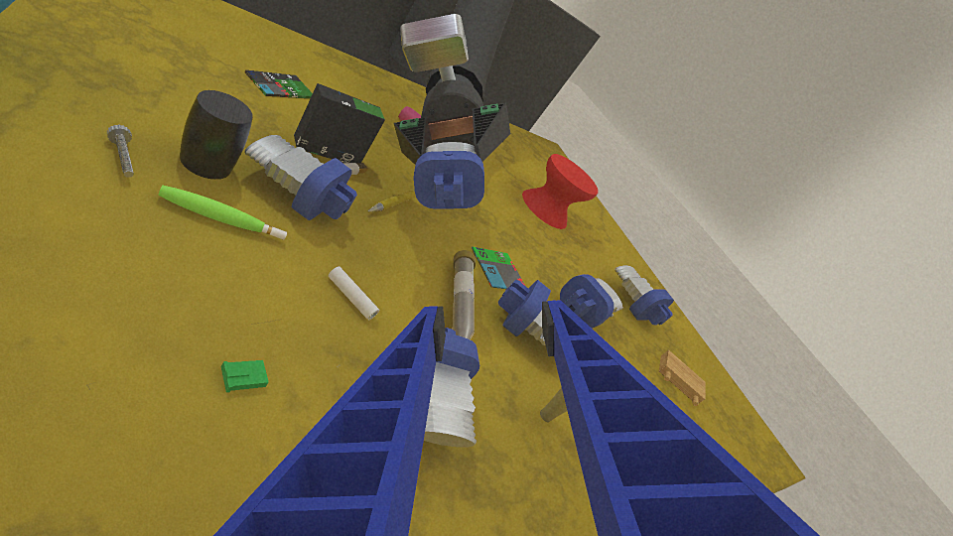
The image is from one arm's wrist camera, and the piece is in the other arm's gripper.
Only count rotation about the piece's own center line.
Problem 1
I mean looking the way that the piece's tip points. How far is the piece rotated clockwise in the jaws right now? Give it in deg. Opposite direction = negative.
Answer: -9.4
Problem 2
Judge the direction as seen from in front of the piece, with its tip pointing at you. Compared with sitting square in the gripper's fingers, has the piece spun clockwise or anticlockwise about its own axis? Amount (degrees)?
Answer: 9.4° clockwise
